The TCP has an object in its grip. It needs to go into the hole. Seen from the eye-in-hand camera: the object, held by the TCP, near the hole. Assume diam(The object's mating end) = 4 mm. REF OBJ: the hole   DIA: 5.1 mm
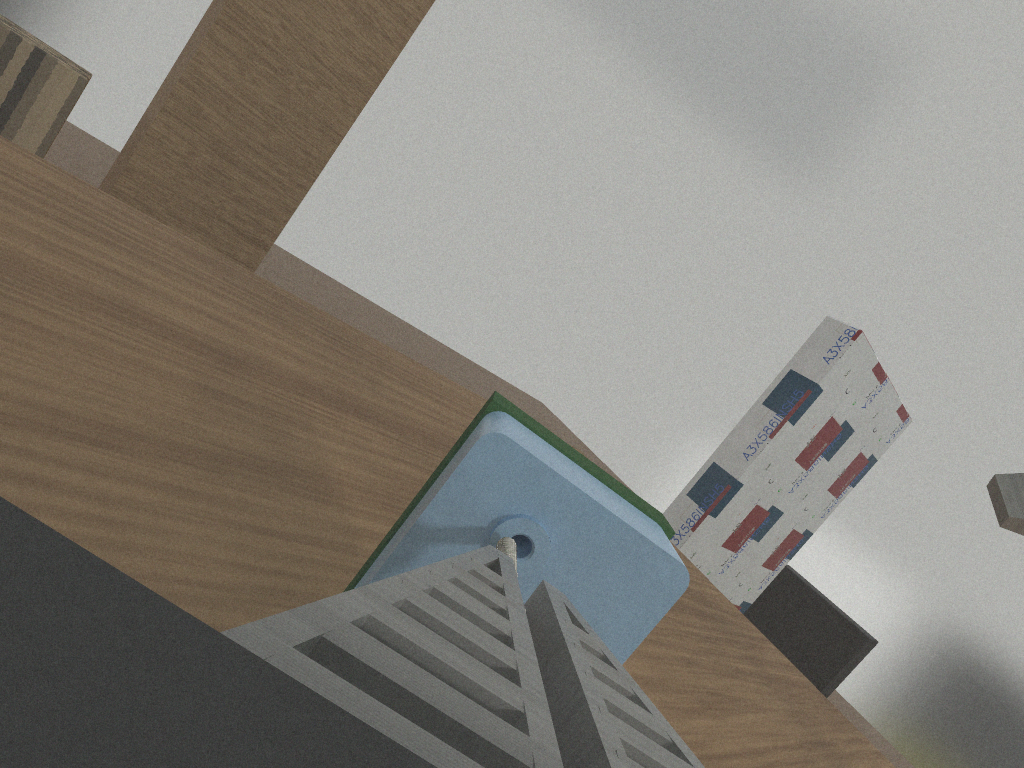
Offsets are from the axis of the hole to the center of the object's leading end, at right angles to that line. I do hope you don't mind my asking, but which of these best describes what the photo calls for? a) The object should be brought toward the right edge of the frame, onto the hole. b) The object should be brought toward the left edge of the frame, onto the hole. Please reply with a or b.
a
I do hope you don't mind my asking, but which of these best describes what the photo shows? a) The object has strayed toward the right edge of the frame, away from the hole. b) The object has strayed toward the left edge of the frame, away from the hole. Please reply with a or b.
b
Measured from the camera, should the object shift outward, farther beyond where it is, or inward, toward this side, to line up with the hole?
Outward
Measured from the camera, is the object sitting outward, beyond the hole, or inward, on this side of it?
Inward
